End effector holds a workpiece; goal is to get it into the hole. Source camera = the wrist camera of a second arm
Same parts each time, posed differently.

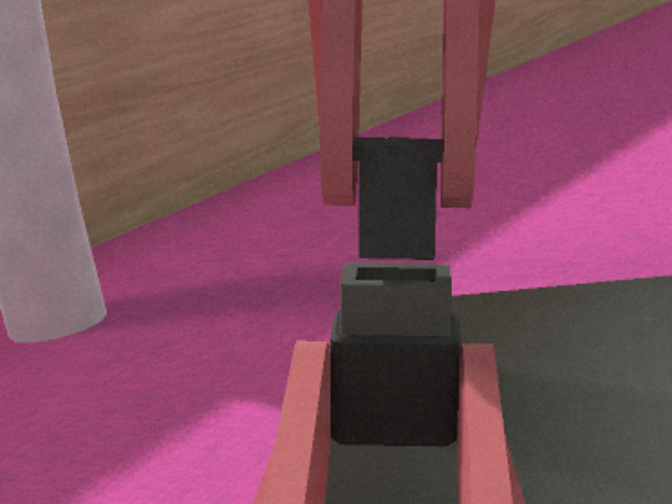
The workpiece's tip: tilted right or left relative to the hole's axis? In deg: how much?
0.0 degrees

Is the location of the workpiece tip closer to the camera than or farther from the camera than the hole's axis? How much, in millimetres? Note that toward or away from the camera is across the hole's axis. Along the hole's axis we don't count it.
0.0 mm

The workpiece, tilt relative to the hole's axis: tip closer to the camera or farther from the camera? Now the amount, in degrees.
0.0 degrees
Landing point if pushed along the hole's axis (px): (396, 274)
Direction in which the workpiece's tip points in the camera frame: [-0.02, 0.93, 0.36]
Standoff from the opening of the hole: 2.9 mm

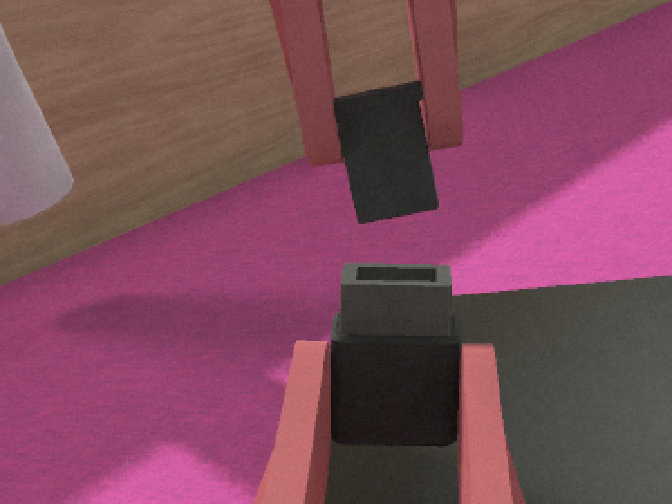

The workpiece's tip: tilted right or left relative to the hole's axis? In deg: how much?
12.6 degrees right

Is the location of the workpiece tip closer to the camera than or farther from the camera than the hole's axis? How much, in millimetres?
10.2 mm closer

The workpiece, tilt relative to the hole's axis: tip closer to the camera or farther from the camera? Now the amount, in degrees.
4.6 degrees closer
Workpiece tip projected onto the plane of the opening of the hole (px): (398, 298)
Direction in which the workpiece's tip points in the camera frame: [0.20, 0.94, 0.28]
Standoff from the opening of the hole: 11.6 mm
